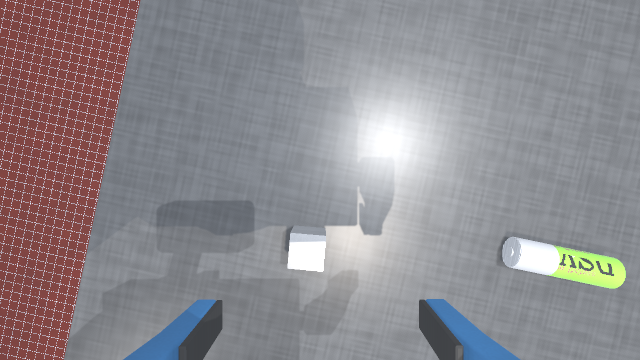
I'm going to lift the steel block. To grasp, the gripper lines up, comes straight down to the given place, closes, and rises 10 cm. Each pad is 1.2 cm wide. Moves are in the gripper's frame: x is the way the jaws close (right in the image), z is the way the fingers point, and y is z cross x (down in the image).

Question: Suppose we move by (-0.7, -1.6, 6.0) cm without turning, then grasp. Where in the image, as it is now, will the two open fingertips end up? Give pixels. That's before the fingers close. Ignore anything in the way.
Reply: (242, 242) and (375, 242)

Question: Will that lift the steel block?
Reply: No.
